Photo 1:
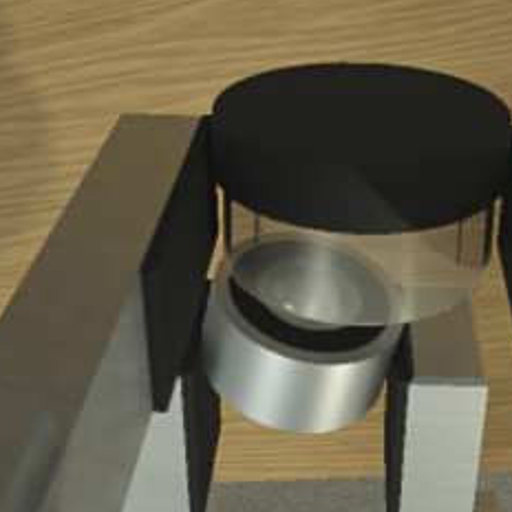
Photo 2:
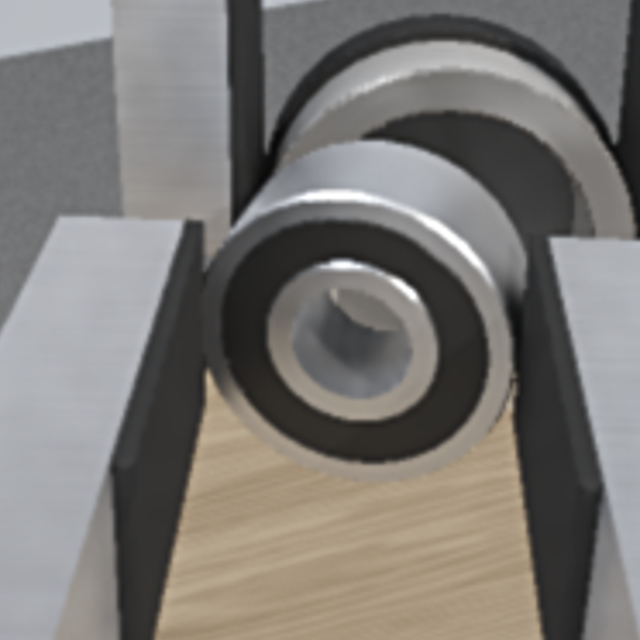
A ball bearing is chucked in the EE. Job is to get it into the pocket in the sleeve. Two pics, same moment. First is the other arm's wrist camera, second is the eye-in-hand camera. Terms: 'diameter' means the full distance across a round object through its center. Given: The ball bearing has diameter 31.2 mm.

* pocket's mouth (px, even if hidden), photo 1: (357, 247)
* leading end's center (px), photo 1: (310, 291)
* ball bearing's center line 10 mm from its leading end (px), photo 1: (297, 340)
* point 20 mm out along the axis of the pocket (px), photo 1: (353, 357)
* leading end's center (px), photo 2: (380, 280)
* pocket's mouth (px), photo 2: (446, 251)
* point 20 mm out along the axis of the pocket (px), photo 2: (456, 327)
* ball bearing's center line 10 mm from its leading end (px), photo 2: (359, 327)
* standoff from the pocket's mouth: 8 mm
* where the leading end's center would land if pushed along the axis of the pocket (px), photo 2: (380, 251)
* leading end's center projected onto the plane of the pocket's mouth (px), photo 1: (311, 245)
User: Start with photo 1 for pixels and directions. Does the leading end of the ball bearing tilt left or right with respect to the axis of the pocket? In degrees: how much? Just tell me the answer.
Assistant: 11.8° right
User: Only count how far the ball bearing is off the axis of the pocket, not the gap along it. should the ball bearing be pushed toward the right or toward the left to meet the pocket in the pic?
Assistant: toward the right
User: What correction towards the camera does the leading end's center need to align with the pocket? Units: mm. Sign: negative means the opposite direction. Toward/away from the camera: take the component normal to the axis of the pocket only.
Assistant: 0
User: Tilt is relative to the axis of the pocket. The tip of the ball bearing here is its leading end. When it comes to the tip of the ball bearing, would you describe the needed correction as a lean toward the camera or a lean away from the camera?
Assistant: Away
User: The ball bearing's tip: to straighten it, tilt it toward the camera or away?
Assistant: Away, by 6.3°.
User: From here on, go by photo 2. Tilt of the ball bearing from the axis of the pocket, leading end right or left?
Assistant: right
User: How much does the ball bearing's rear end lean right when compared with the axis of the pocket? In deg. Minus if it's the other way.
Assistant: -12.5
